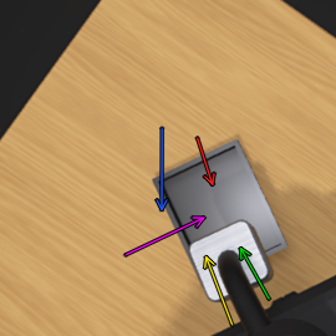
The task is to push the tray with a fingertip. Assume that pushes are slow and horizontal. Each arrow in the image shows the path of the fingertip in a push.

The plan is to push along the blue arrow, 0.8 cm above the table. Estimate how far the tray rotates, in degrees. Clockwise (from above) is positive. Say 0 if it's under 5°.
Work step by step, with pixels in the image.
The push goes from (162, 128) to (161, 209).
In the image, it goes mostly down.
The center of mass is at (221, 212).
The push's line passes left of the center of mass.
Pushing down, left of the center of mass, turns it counterclockwise.
Answer: -27
